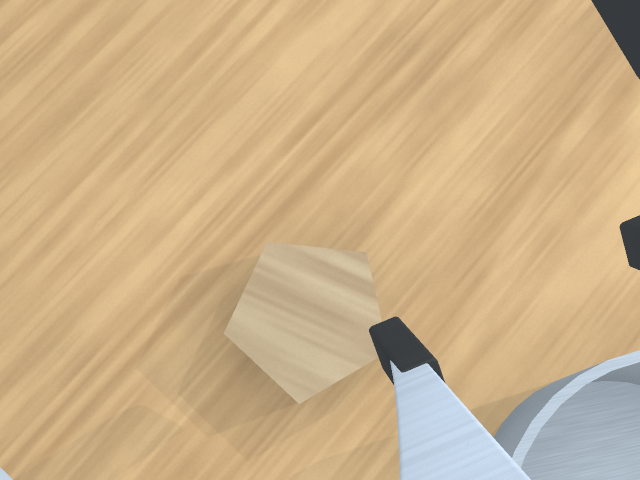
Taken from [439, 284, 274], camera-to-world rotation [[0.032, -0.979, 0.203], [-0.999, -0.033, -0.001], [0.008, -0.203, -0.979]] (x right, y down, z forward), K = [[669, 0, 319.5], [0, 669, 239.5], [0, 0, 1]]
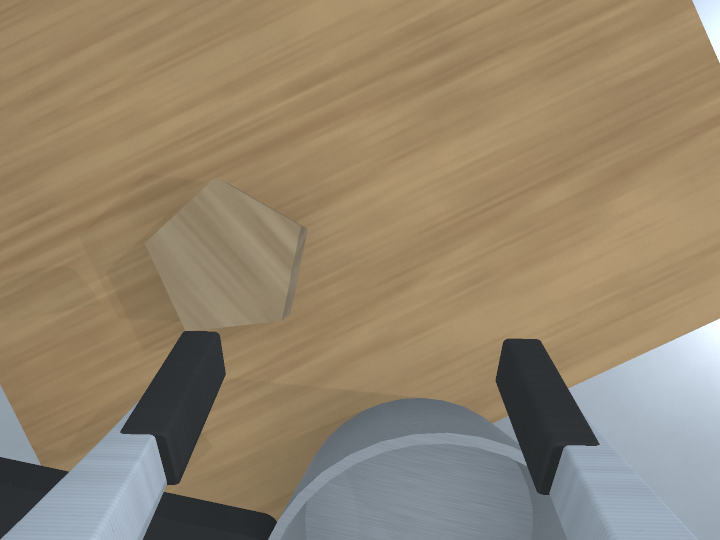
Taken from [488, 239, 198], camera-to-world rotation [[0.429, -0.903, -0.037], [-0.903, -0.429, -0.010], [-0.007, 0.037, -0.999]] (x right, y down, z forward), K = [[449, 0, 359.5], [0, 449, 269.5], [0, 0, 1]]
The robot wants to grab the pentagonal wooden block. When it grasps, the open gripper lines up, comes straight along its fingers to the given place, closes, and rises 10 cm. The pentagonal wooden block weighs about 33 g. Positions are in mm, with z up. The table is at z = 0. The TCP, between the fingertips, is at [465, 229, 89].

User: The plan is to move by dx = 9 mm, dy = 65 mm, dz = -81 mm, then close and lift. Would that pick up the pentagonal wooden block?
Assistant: Yes

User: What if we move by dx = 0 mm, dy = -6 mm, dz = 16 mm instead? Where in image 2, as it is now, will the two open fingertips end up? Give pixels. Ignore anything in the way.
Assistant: [223, 382] and [546, 390]

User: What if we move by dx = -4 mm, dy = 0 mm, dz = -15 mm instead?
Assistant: [234, 353] and [476, 359]

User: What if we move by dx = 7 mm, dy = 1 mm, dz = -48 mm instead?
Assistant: [272, 304] and [464, 309]

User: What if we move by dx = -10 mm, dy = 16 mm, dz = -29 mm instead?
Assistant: [190, 340] and [408, 345]
